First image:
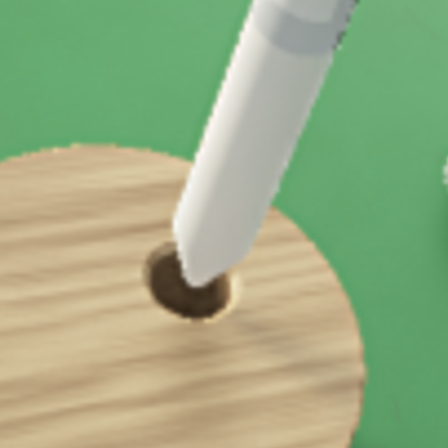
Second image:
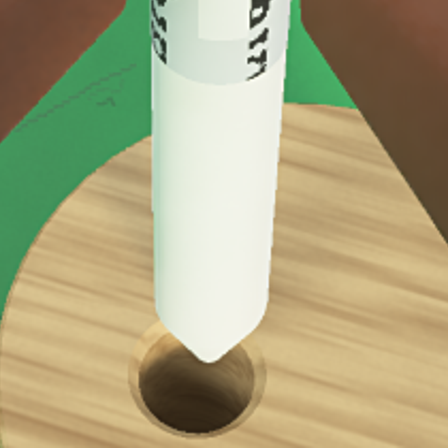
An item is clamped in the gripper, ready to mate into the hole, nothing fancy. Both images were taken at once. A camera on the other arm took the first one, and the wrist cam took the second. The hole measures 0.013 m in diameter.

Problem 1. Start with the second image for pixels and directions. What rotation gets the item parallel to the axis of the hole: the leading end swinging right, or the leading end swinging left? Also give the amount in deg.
2.1° left
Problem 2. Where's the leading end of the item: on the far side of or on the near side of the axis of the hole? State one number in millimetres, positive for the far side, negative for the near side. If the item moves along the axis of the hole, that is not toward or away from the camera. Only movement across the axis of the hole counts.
1
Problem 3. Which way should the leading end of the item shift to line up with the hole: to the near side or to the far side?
near side
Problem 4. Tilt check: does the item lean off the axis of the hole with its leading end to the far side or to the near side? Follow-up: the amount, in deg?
0.9° to the far side
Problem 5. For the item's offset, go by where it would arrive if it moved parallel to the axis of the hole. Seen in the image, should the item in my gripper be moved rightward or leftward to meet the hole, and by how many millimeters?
Leftward, 1 mm
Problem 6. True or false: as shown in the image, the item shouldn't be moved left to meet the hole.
False
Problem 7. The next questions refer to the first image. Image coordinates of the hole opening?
(192, 279)
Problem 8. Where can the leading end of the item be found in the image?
(195, 279)
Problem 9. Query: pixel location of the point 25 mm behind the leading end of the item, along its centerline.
(239, 167)
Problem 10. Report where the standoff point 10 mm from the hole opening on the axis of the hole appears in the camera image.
(207, 239)
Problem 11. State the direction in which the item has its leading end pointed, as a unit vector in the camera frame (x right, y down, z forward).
[-0.29, 0.63, 0.72]
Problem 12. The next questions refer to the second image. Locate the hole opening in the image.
(197, 372)
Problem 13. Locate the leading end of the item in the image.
(209, 349)
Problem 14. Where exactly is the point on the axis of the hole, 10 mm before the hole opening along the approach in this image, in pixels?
(202, 321)
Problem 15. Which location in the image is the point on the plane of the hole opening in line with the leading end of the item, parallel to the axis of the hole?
(207, 361)
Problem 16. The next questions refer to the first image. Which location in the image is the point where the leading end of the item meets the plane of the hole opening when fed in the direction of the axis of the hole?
(191, 288)
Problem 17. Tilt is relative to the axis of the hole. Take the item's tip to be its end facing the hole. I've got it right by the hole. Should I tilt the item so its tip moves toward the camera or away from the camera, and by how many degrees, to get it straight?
Tip away from the camera, 2.2°
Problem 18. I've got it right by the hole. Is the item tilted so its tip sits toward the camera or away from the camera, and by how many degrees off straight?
Tip toward the camera, 2.2°
